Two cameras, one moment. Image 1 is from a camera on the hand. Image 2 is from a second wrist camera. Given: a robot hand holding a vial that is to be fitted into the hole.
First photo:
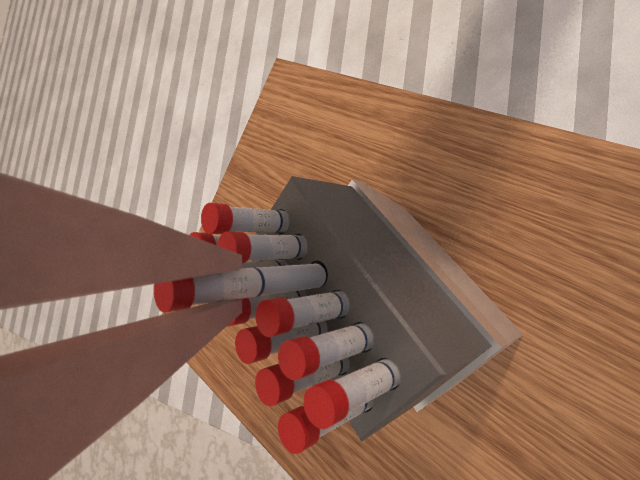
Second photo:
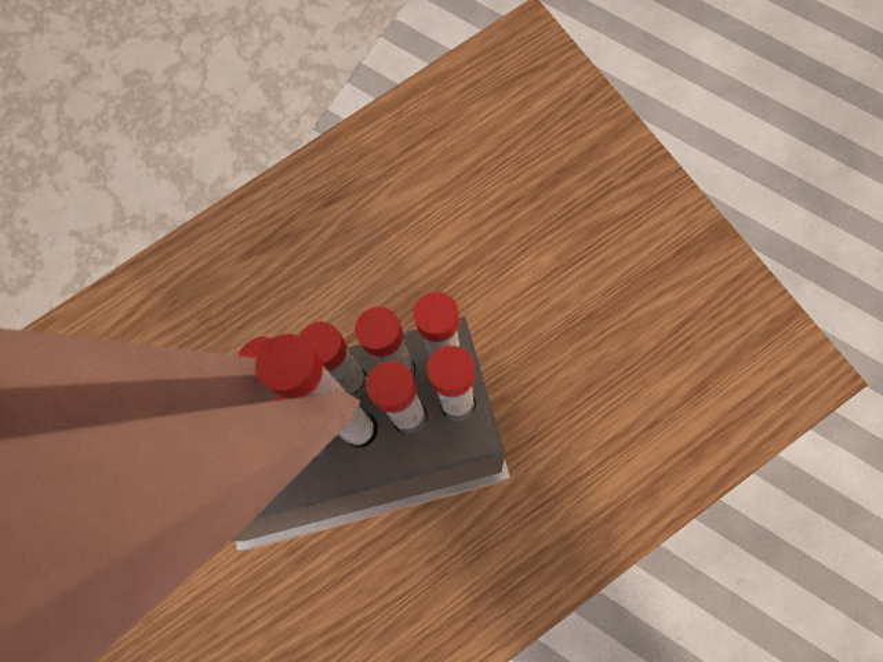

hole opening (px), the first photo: (317, 274)
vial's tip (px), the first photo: (317, 275)
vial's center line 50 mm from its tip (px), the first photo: (230, 284)
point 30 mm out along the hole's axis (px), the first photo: (269, 278)
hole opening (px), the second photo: (360, 429)
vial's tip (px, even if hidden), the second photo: (358, 429)
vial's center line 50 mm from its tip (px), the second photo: (317, 392)
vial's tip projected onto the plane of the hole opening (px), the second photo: (358, 429)
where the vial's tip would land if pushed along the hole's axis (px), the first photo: (317, 275)
